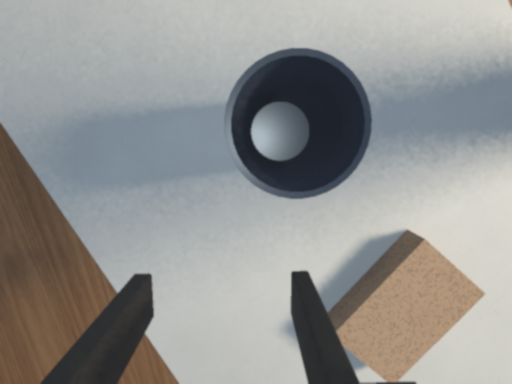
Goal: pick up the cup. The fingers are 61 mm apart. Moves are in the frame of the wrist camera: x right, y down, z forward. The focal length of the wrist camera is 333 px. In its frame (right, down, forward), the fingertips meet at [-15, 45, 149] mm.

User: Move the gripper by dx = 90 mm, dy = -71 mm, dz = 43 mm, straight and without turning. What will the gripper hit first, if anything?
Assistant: The cup

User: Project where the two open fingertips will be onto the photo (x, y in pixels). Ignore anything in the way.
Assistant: [333, 148] and [437, 147]

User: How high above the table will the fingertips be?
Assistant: 72 mm

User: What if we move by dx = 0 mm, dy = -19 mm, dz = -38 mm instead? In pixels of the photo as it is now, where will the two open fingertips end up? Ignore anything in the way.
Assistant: [119, 271] and [302, 268]

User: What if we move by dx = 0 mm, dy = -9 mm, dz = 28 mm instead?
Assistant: [169, 262] and [285, 260]

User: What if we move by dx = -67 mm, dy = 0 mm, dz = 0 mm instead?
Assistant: [3, 294] and [141, 292]

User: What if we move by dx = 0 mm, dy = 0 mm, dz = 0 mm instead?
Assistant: [153, 294] and [289, 292]
